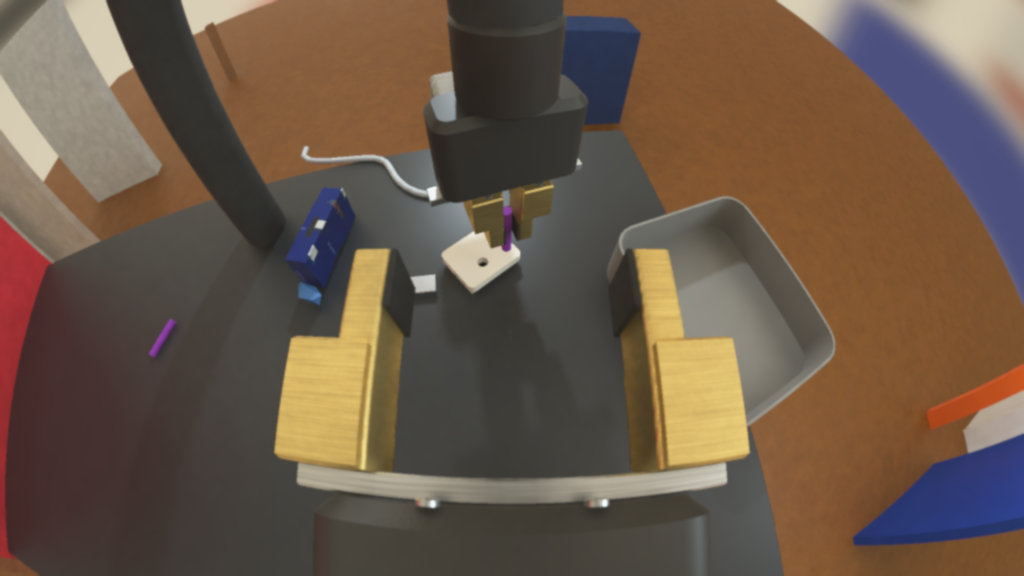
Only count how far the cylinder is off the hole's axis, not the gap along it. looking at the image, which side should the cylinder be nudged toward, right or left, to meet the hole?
left
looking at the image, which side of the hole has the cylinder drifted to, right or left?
right
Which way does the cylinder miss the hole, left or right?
right
